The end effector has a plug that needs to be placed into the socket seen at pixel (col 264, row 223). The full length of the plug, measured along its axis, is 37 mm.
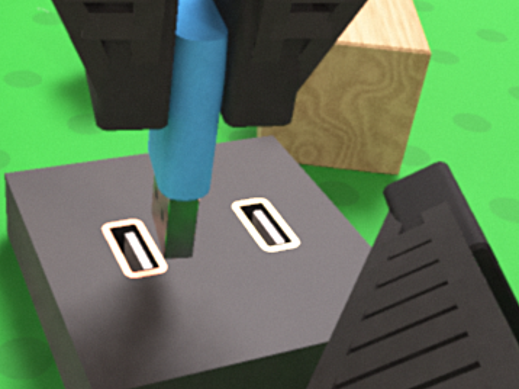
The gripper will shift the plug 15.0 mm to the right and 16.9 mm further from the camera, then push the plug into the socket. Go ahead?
Not yet. Roll the plug 11° anticlockwise, as seen from its back end. Then make that move, and guide it straight in.

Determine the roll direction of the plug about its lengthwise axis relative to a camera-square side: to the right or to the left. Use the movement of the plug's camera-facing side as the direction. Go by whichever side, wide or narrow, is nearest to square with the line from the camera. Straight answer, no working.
right
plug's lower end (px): (171, 234)
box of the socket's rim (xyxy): [237, 201, 294, 247]
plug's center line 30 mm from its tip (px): (188, 60)
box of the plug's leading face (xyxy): [150, 209, 192, 260]
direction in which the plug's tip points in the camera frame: [-0.08, 0.80, 0.60]
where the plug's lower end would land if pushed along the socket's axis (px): (167, 273)
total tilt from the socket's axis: 2°
